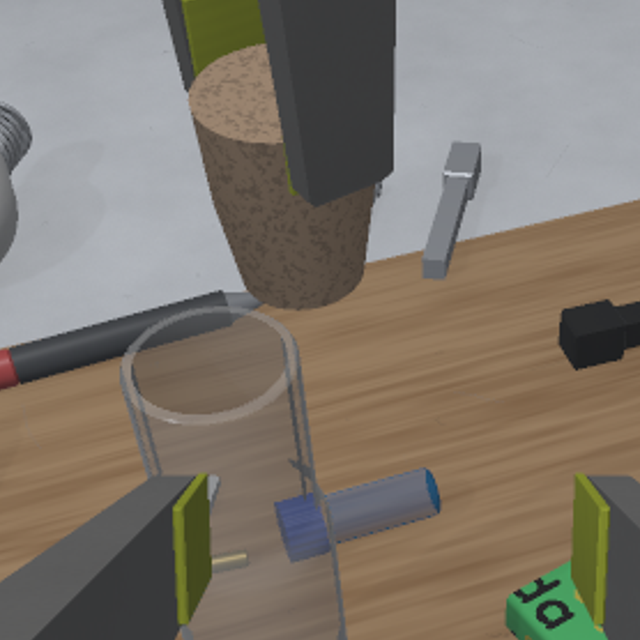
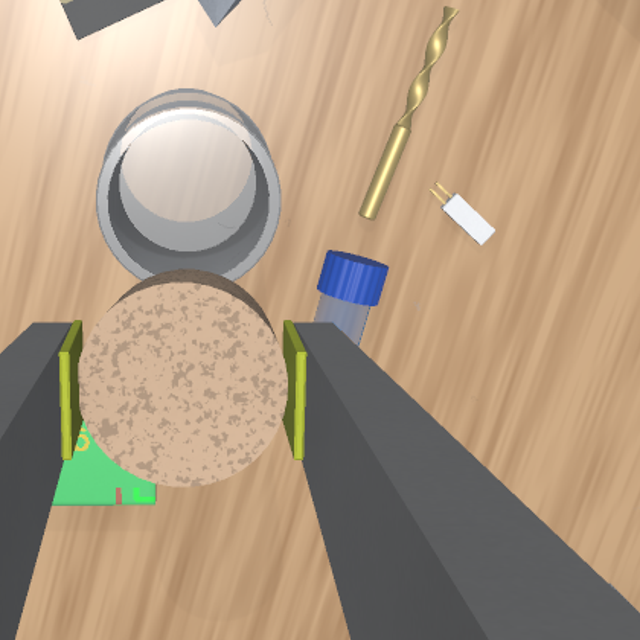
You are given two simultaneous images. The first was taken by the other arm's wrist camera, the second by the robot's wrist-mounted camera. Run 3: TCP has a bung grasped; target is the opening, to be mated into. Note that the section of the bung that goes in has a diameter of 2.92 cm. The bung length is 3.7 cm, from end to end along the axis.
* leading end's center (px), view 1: [303, 269]
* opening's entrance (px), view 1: [209, 361]
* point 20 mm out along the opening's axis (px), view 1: [191, 274]
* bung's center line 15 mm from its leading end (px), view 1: [295, 203]
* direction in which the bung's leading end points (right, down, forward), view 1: [0.04, 0.63, 0.78]
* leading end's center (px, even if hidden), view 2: [191, 334]
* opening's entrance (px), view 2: [188, 202]
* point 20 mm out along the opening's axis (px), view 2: [189, 215]
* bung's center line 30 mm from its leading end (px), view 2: [184, 374]
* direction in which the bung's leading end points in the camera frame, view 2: [0.05, -0.24, 0.97]
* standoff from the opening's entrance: 11.2 mm
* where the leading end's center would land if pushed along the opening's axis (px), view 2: [191, 320]
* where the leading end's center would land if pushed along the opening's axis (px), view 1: [308, 316]
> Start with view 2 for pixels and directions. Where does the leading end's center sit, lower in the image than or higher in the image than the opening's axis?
lower
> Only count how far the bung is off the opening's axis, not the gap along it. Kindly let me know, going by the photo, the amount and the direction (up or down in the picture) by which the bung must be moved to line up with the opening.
Up, 22.3 mm
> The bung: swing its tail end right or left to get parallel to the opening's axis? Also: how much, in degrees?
right, 3°
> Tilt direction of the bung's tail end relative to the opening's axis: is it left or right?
left
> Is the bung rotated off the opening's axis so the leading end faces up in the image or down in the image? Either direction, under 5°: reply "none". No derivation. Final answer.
none
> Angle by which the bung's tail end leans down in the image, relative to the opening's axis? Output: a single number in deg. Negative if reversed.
-1
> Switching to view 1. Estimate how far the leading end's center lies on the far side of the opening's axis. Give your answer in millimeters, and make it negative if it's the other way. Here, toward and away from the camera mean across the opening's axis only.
9.0
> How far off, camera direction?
9.0 mm too far from the camera.
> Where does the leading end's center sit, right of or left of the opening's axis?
right
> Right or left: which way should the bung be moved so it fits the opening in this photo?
left
